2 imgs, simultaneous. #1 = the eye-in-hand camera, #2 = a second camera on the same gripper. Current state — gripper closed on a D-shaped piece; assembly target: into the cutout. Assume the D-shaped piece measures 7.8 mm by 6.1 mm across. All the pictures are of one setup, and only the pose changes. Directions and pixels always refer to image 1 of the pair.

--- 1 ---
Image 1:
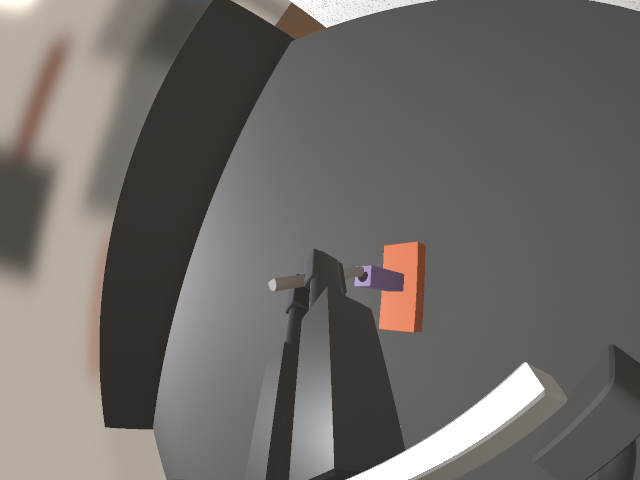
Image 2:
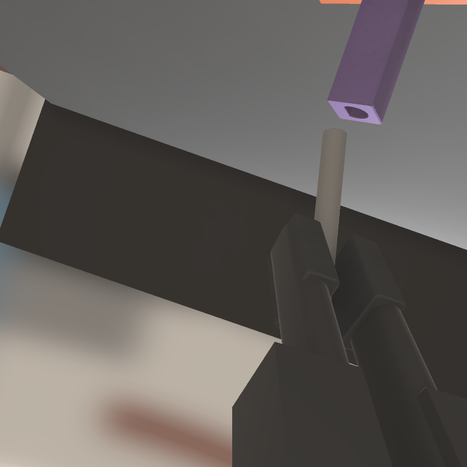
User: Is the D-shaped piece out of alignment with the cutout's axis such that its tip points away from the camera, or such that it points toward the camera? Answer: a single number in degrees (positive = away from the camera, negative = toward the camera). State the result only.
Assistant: 3

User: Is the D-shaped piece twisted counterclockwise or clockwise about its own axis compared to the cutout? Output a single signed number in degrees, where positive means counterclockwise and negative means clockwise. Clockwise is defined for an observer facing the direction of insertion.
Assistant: 19

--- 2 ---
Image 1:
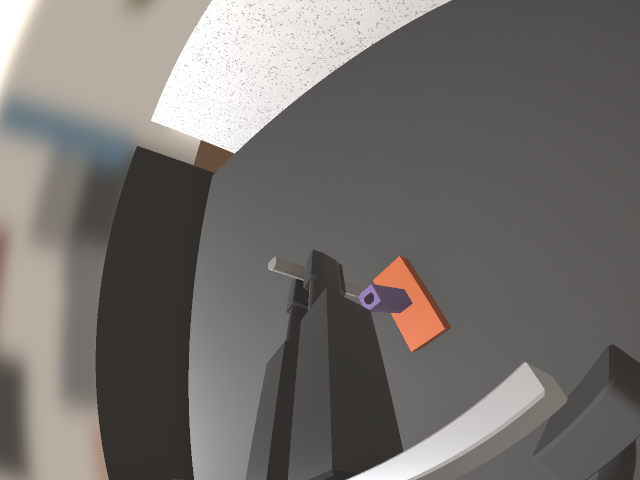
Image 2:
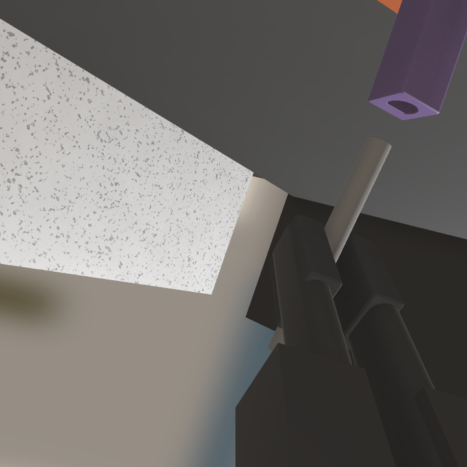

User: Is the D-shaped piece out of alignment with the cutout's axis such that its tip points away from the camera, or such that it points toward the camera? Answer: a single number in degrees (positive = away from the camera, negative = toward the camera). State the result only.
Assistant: 1

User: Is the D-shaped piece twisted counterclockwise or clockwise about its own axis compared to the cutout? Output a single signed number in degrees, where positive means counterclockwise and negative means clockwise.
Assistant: -2

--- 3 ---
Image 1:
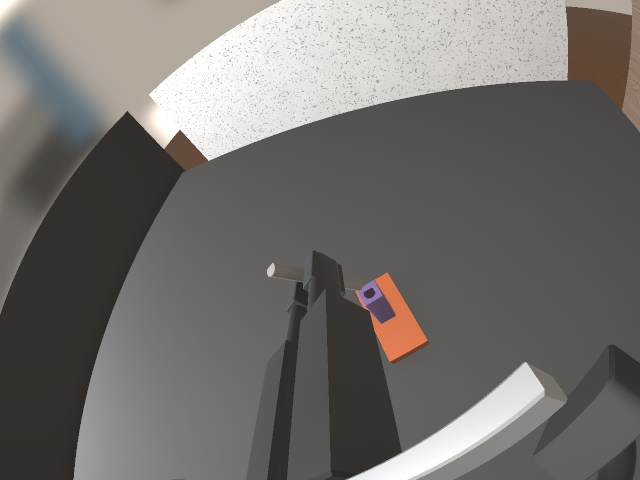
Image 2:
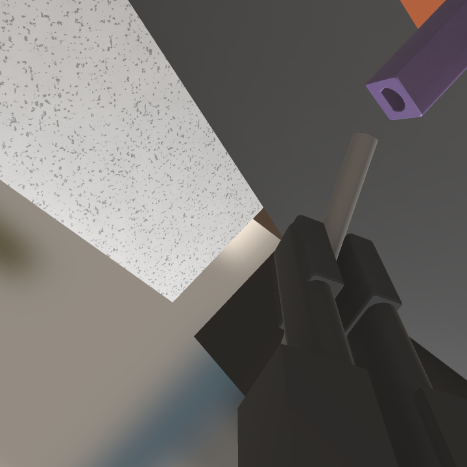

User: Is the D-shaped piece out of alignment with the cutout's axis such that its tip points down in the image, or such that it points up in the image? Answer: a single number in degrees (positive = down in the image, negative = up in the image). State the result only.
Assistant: -12

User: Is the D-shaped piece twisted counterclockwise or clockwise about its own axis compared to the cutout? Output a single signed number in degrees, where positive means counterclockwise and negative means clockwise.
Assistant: -1
